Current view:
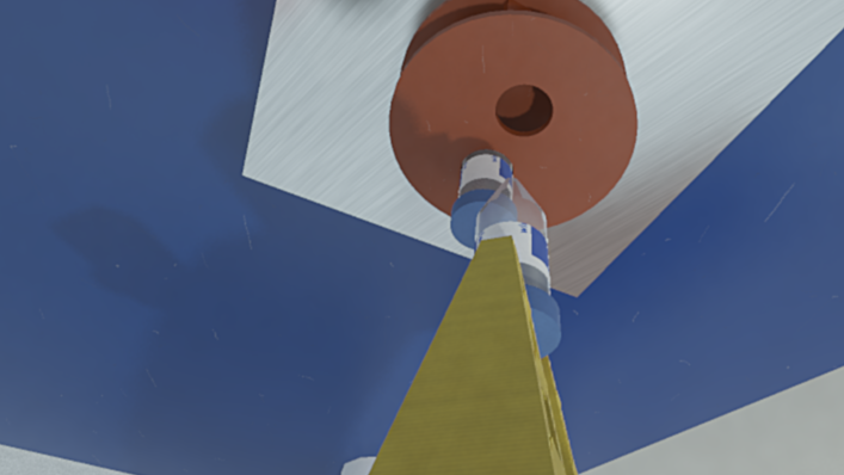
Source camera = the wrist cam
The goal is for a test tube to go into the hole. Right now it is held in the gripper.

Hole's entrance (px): (524, 111)
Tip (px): (511, 184)
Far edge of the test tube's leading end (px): (511, 190)
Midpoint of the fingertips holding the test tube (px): (515, 293)
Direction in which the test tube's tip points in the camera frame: [0.00, -0.75, 0.66]
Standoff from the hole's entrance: 33.9 mm
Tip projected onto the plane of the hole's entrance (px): (512, 114)
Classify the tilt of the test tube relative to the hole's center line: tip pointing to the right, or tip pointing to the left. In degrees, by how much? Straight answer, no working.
0°
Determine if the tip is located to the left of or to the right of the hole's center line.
Left
